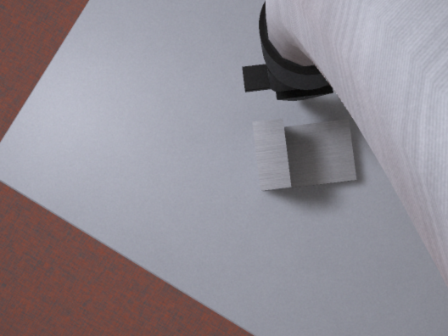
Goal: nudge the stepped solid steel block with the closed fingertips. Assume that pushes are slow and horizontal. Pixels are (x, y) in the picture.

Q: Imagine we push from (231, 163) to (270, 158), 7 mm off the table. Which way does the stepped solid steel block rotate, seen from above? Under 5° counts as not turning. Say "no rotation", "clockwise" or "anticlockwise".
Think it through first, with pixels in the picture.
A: In the picture, it goes mostly right.
The center of mass is at (289, 156).
The push's line passes through the center of mass.
Pushing right, through the center of mass, slides it with almost no turn.
Answer: no rotation
